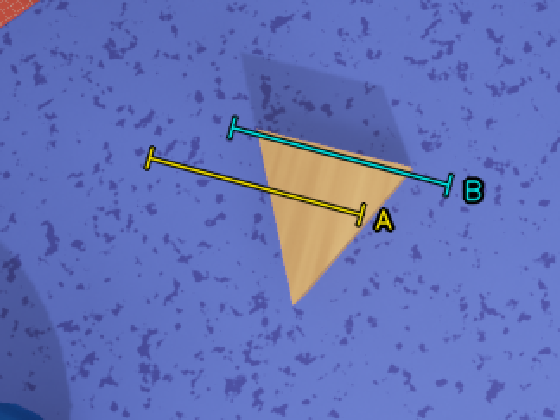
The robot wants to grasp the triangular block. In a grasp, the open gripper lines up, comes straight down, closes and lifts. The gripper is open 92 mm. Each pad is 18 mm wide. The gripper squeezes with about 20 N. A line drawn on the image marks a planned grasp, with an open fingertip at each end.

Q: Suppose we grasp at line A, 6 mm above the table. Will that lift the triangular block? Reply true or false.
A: false
